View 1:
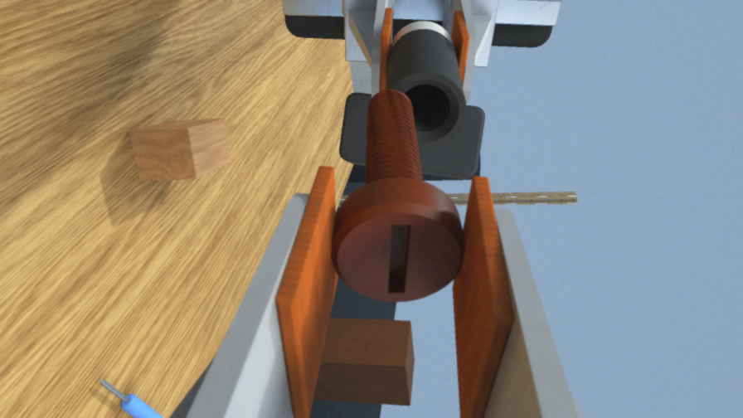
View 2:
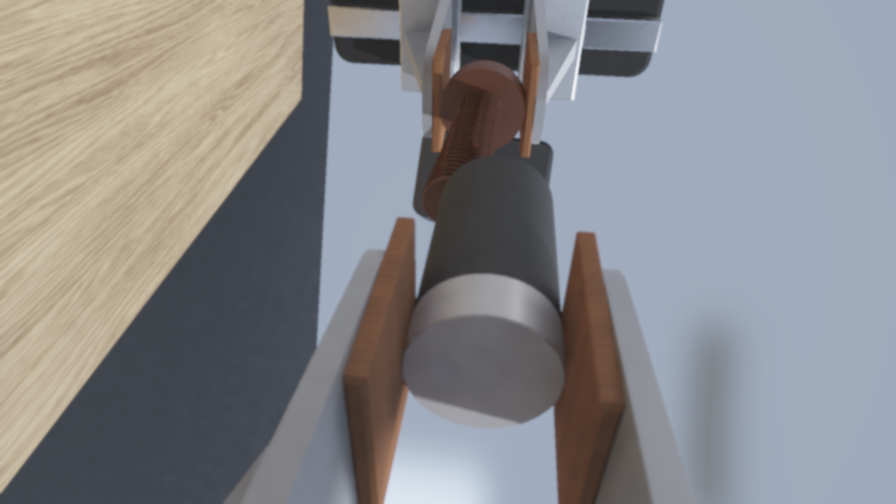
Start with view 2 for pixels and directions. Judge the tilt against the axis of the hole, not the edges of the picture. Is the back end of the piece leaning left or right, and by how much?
Right, 4°

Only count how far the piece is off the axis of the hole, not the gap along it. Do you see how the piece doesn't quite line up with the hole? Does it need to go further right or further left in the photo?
It needs to go further right.

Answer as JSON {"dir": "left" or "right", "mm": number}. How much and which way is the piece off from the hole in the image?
{"dir": "left", "mm": 8}

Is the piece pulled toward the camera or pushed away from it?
pushed

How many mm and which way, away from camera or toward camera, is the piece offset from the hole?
1 mm away from the camera.

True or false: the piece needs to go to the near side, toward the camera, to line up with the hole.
True
